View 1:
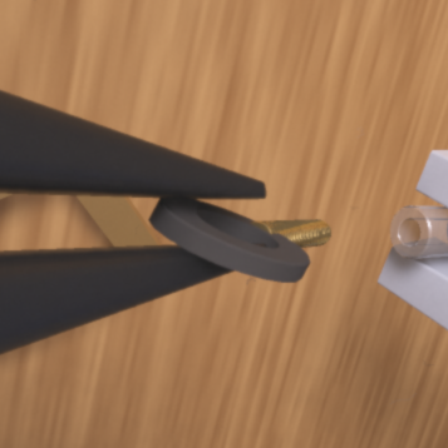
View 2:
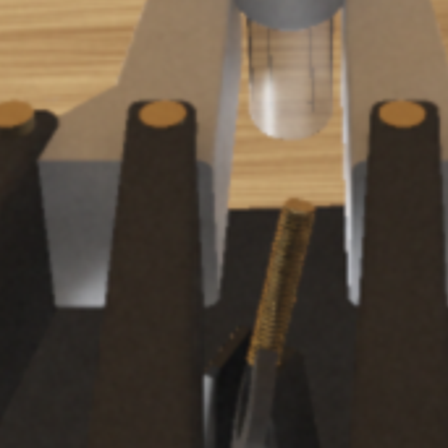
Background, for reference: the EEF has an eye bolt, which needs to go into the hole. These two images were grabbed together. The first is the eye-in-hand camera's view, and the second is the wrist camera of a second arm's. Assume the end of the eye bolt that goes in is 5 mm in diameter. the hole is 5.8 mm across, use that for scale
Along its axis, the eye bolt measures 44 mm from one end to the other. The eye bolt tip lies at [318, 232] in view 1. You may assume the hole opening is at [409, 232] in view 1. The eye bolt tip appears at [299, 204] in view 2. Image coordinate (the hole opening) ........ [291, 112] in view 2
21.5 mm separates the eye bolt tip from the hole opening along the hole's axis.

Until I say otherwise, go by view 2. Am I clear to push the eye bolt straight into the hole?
No. Swing the eye bolt's tail end 13° to the right and 25° further from the camera, pivoting on its tip. Shift the eye bolt 1.0 mm to the left and 2.3 mm nearer to the camera. Then slide it straight in.
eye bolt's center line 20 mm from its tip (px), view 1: [273, 235]
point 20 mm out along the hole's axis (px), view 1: [335, 233]
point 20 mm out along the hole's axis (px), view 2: [292, 209]
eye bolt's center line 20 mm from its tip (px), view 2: [272, 324]
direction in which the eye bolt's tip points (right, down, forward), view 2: [0.21, -0.96, -0.20]
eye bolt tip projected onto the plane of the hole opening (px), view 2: [298, 100]
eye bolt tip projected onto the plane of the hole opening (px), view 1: [399, 231]
